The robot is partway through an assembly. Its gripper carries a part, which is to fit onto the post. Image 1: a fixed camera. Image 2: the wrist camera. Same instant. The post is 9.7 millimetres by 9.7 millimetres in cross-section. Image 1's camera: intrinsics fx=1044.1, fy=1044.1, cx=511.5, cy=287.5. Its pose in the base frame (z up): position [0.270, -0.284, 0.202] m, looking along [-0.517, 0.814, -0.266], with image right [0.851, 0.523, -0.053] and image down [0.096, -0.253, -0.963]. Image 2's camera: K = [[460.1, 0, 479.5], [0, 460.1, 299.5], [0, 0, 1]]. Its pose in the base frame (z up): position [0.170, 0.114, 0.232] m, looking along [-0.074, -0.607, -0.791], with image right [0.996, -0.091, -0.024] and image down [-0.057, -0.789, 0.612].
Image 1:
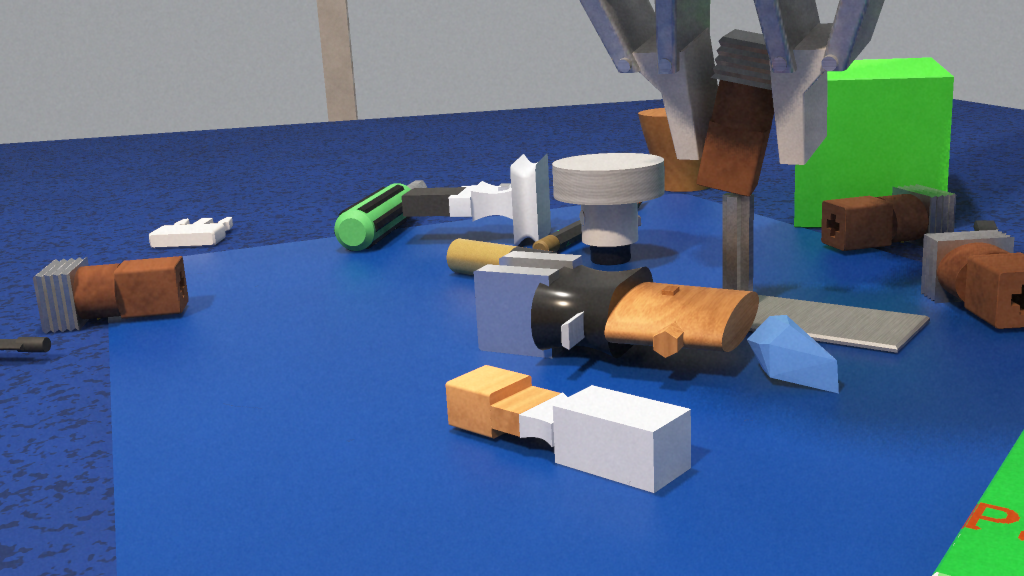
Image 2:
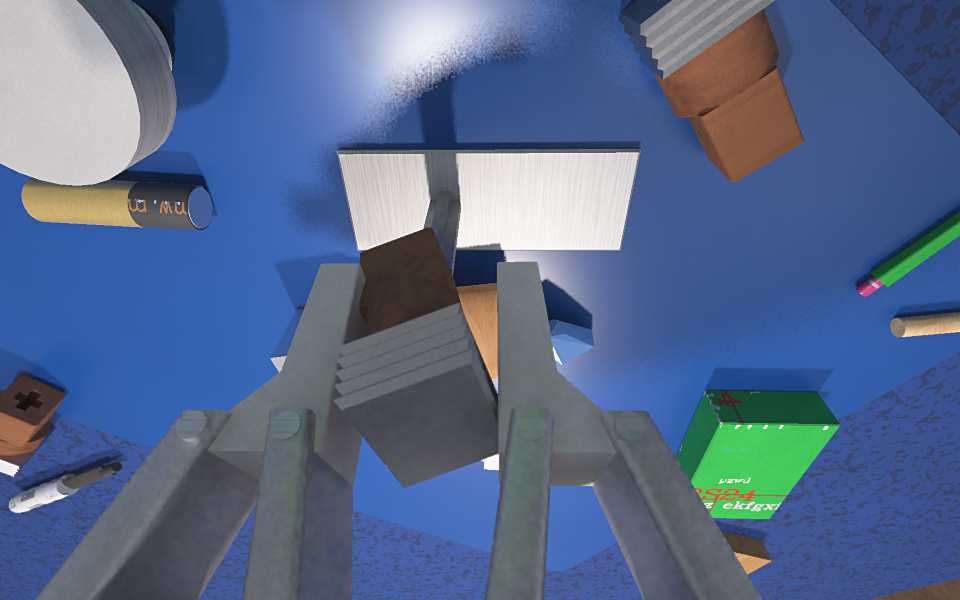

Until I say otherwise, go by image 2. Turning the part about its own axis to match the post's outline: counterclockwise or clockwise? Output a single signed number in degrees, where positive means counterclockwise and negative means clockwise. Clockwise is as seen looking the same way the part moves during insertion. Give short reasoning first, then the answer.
Across its leading end, its midline runs from [374, 282] to [444, 256]
Matched to the post, that would run from [371, 274] to [446, 264]
So it's rolled about 16° counterclockwise
Answer: -16
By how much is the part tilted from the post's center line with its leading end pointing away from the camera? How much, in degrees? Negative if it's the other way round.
4
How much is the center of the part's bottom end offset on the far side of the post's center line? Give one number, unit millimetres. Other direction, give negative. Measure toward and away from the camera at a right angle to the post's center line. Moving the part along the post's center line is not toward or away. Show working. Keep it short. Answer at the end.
Image 2: leading end at [409, 269], post at [433, 273]
Image 1: leading end at [727, 184], post at [738, 194]
Let g be the gap along the axis, d the offset away from image 2's camera, and s the offset to the right in image 2
s ≈ -6.0 mm
In image 2 it looks 0.0 mm out along the axis: 0.58 g + 0.82 d + 0.04 s = 0.0
In image 1 it looks 3.4 mm out along the axis: 0.98 g - 0.14 d - 0.12 s = 3.4
Solving: g = 2.5 mm, d = -1.5 mm
Answer: -1.5
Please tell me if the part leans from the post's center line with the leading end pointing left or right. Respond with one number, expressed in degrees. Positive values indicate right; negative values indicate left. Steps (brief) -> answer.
Leading end at [409, 269]
30 mm back along its center line: [421, 351]
If it were straight, that would be at [387, 354]
The difference has a component of 33.2 px right
At about 5.14 px/mm, that's 33.2 / 5.14 = 6.5 mm
Its rear end leans asin(6.5 / 30) = 13° that way, so its leading end points left
Answer: -13
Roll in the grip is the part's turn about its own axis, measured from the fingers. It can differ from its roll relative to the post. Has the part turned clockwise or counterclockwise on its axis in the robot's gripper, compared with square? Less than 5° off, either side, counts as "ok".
Counterclockwise
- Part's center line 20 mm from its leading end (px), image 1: [740, 127]
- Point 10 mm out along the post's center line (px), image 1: [738, 164]
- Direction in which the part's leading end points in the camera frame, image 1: [-0.14, 0.91, 0.38]
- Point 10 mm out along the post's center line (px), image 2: [428, 297]
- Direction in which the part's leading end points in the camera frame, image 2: [-0.20, -0.59, 0.78]
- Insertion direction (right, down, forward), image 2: [0.02, -0.61, 0.79]
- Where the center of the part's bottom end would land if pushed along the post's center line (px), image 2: [410, 263]
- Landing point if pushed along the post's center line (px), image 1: [727, 191]
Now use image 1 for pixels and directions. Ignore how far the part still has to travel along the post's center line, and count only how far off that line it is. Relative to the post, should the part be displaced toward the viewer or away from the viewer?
Toward the viewer
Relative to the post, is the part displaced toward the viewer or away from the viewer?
Away from the viewer
